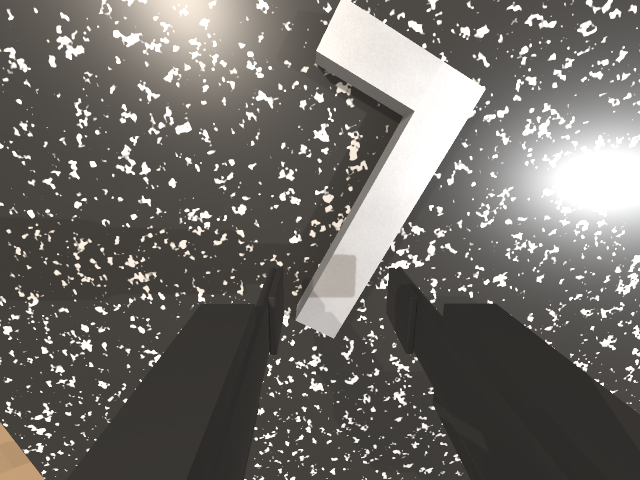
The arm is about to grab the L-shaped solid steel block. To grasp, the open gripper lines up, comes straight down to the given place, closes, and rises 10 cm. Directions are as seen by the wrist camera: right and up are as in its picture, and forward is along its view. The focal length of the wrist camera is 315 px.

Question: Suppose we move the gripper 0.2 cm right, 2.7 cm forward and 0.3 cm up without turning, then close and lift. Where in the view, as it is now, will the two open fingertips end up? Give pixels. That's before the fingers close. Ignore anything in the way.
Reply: (294, 276) and (379, 276)

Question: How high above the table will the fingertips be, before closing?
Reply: 0.5 cm

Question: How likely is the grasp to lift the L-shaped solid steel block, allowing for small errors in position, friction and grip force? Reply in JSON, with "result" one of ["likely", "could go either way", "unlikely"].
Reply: {"result": "likely"}

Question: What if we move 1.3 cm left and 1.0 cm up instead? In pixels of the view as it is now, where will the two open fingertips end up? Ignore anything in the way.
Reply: (251, 265) and (354, 265)

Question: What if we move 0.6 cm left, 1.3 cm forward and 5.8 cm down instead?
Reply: (273, 418) and (367, 417)

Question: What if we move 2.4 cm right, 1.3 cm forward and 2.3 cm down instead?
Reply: (341, 339) and (435, 338)

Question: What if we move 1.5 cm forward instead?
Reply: (287, 285) and (380, 285)

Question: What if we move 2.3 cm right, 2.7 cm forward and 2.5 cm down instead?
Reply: (338, 333) and (423, 333)
